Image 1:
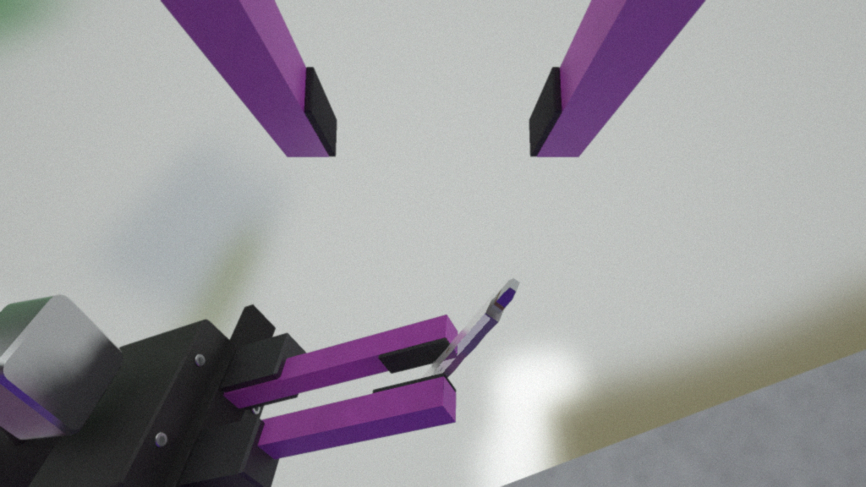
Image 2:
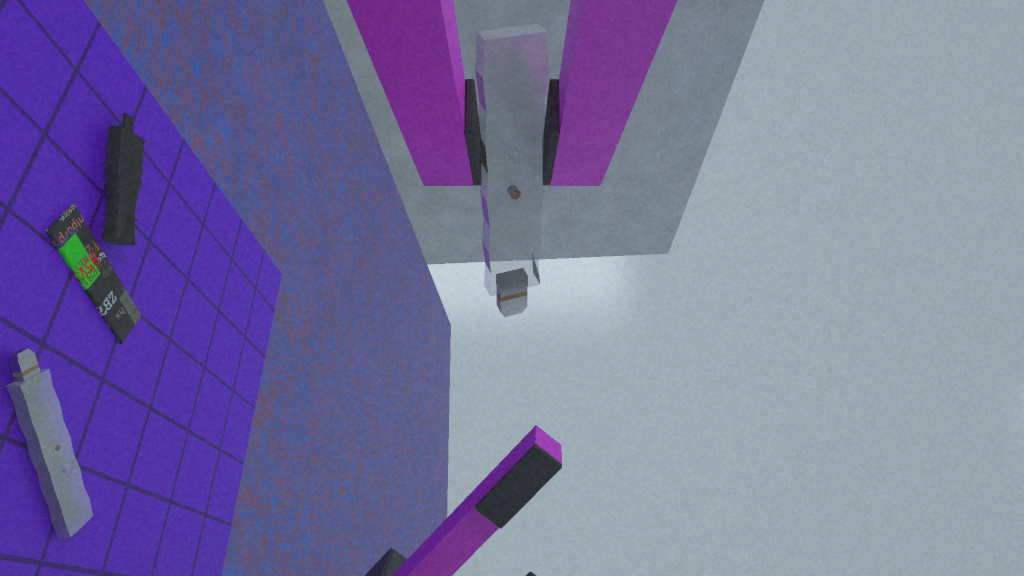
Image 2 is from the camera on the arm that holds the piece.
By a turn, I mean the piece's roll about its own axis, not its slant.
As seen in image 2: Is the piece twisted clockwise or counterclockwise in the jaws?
counterclockwise

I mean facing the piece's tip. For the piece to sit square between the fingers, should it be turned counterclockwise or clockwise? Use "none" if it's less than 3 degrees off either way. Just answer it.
counterclockwise

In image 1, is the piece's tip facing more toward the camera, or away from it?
toward

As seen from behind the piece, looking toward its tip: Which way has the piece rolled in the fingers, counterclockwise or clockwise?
counterclockwise
